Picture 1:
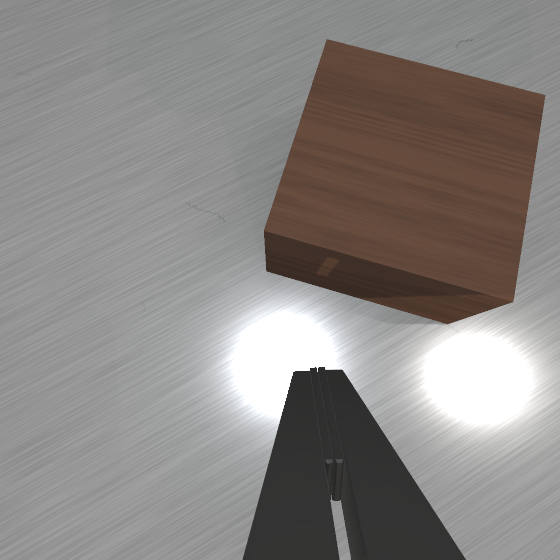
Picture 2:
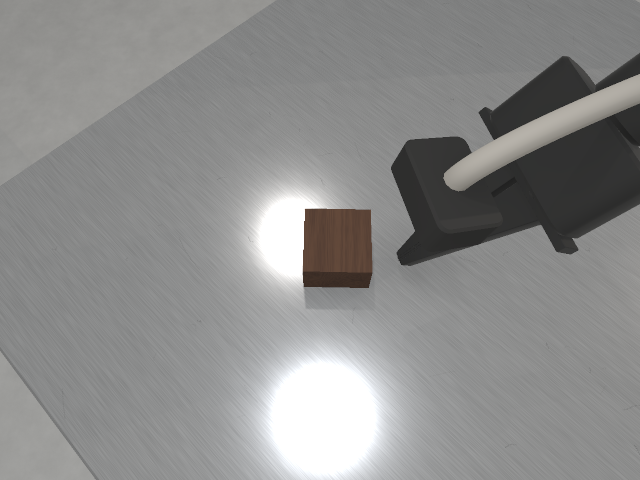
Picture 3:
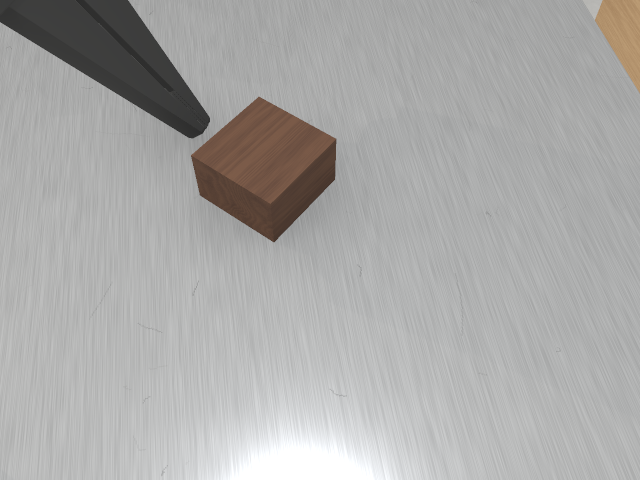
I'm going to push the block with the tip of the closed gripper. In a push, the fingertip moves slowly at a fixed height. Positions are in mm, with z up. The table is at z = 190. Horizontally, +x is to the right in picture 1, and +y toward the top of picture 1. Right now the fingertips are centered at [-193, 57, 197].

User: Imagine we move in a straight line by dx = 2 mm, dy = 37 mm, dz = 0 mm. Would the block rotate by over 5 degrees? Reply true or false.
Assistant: true

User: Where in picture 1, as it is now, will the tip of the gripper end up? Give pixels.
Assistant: [319, 234]

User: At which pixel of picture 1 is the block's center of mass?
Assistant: [391, 192]

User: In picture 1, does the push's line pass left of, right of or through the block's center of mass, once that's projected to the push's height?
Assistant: Left of it

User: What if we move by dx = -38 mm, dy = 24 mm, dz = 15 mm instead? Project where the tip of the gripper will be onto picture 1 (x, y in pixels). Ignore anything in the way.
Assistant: [138, 266]
